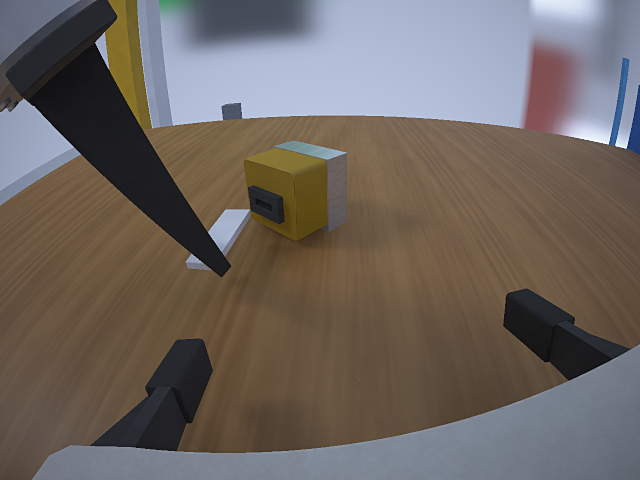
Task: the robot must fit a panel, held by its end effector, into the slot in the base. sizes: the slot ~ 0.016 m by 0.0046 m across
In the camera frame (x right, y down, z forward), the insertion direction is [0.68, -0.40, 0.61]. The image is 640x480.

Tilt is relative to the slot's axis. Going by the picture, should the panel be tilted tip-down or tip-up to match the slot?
tip-down
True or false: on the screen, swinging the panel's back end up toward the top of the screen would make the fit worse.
False
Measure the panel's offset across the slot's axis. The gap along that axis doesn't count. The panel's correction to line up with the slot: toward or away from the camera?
Toward
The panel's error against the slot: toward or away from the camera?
Away
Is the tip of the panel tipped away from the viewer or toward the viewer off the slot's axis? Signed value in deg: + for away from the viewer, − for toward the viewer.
+30
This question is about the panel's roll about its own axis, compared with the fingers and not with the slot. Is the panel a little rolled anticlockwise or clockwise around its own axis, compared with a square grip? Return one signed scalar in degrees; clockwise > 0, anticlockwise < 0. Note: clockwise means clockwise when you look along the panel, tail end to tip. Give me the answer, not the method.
+1
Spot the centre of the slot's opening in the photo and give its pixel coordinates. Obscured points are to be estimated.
[262, 205]
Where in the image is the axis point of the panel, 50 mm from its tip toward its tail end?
[201, 265]
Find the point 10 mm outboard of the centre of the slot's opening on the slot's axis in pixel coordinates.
[249, 211]
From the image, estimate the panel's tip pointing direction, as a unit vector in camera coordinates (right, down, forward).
[0.15, -0.56, 0.82]
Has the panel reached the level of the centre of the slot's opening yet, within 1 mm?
No
